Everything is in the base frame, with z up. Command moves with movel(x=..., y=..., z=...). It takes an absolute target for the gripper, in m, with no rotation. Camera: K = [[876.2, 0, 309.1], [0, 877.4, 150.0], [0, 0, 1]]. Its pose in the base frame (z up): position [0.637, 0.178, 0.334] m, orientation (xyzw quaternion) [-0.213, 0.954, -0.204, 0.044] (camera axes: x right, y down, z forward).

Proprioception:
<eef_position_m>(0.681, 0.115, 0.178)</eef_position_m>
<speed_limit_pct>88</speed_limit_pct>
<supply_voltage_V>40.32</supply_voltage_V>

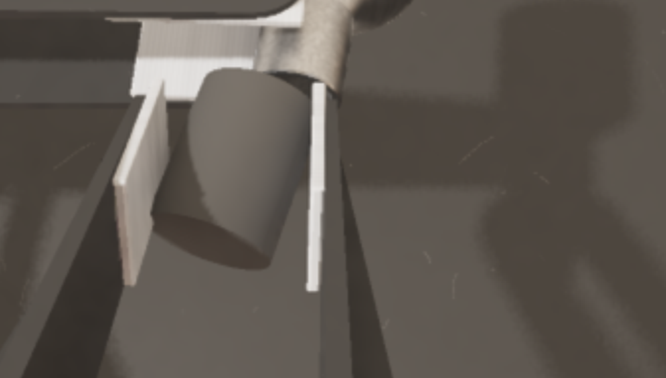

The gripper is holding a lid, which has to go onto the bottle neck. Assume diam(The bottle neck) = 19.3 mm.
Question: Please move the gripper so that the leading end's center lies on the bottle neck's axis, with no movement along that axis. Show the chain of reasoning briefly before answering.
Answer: Now at (0.681, 0.115, 0.178)
Move by (-0.006, -0.002, -0.002)
x: 0.681 - 0.006 = 0.675
y: 0.115 - 0.002 = 0.113
z: 0.178 - 0.002 = 0.176
Answer: movel(x=0.675, y=0.113, z=0.176)
